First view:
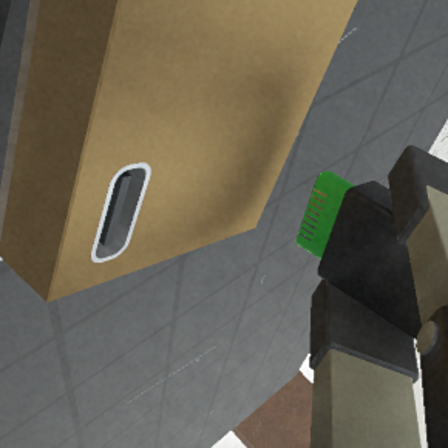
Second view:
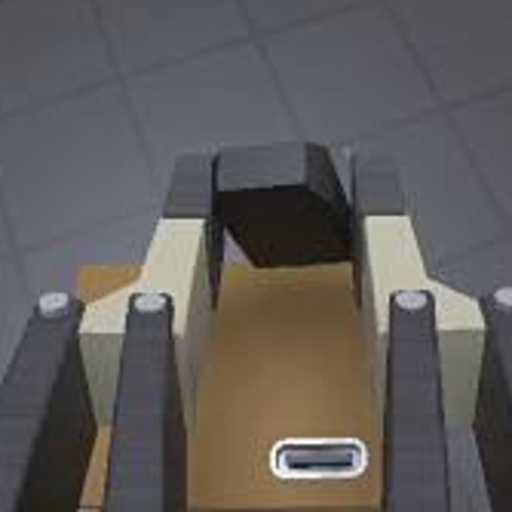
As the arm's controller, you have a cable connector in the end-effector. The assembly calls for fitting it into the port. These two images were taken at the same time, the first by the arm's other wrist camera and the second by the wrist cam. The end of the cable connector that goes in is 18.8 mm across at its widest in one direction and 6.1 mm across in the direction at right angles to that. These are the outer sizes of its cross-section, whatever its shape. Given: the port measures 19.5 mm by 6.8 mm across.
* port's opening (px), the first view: [120, 214]
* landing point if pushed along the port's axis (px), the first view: [270, 174]
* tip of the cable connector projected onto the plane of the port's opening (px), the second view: [314, 274]
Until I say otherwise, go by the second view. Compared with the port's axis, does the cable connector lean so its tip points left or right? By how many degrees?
right, 8 degrees
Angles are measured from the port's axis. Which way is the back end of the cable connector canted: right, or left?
It's canted left.
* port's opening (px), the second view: [318, 458]
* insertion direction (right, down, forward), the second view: [0.03, 0.44, 0.90]
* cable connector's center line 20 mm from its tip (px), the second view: [292, 221]
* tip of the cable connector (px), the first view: [312, 208]
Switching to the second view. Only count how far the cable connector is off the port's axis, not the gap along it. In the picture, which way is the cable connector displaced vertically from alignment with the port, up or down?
Up
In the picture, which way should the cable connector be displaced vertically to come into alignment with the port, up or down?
Down
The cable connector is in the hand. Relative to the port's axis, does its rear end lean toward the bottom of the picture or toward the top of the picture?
down
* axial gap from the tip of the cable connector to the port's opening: 13.2 mm
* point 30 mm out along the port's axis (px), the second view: [311, 435]
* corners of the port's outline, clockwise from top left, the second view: [275, 444], [361, 442], [362, 472], [275, 474]
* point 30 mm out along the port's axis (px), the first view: [241, 322]
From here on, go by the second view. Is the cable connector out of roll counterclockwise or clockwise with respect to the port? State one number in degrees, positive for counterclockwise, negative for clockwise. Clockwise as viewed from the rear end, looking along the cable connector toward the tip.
0
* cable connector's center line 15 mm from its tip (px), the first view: [365, 240]
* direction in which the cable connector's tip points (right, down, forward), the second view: [0.16, 0.41, 0.90]
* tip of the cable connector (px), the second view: [311, 254]
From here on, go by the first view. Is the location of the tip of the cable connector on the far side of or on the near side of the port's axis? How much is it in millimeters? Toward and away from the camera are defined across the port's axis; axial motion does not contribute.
far side, 36.1 mm
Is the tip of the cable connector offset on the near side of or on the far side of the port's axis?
far side
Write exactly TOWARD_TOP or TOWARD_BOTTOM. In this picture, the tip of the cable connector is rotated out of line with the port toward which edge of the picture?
TOWARD_BOTTOM
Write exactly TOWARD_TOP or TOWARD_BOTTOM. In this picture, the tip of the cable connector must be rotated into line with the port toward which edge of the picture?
TOWARD_TOP
